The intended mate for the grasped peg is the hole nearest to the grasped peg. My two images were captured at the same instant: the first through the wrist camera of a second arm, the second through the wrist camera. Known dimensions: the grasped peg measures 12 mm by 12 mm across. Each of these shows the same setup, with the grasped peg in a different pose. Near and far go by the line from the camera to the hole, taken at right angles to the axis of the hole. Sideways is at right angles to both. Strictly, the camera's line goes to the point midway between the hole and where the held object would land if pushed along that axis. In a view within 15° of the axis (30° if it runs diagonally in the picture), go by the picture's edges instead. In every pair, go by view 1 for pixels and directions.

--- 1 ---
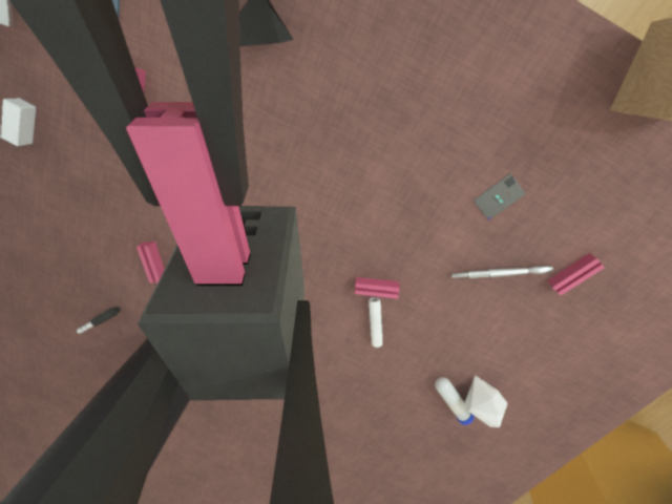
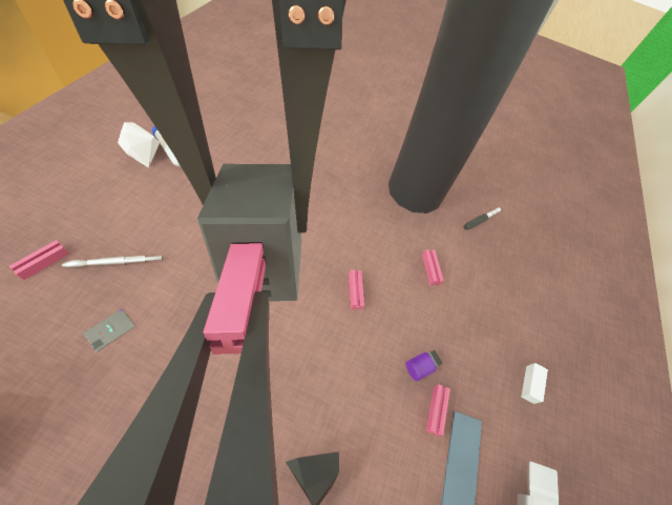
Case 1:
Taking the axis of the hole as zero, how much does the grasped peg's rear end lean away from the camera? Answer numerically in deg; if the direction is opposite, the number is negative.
0

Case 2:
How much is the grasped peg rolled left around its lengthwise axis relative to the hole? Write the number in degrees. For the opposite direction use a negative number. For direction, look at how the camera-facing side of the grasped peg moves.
0

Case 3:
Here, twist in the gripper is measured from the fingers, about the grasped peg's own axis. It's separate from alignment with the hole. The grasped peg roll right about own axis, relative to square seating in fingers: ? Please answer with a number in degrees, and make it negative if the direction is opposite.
0

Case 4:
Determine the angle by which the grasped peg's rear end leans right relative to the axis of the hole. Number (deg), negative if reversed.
0
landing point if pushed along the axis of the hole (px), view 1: (224, 269)

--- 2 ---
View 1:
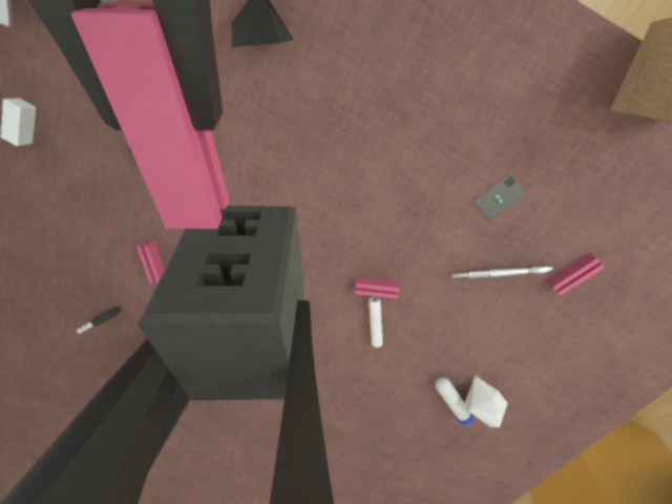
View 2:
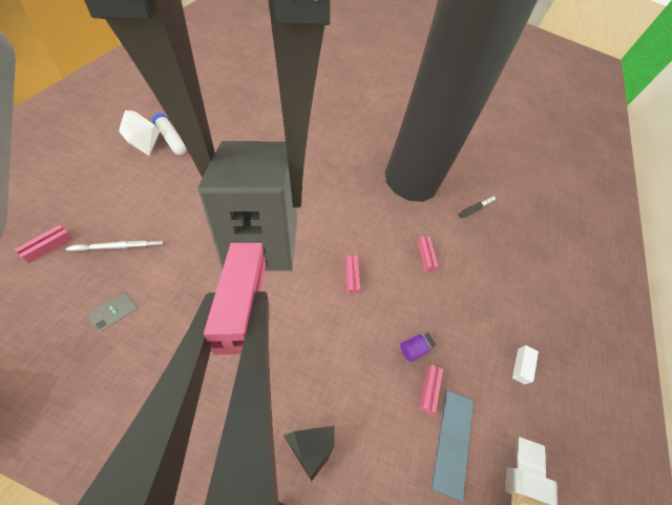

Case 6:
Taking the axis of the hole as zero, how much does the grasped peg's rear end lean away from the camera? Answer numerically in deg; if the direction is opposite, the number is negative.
1

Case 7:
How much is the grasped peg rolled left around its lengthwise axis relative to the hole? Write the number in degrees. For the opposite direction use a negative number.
0

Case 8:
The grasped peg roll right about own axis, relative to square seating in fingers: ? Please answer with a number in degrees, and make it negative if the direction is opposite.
0

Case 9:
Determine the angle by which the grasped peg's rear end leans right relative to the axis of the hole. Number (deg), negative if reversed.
0
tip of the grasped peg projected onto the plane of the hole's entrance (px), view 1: (216, 260)
